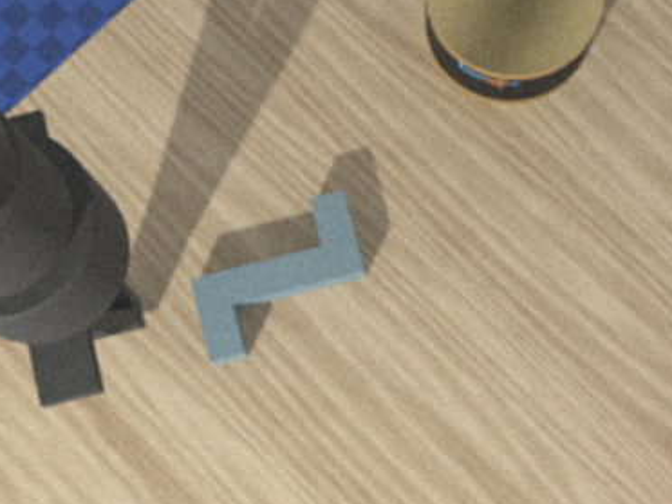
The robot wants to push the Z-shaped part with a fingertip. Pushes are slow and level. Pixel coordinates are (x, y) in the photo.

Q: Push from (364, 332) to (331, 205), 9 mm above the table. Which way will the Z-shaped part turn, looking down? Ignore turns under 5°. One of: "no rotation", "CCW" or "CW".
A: CCW
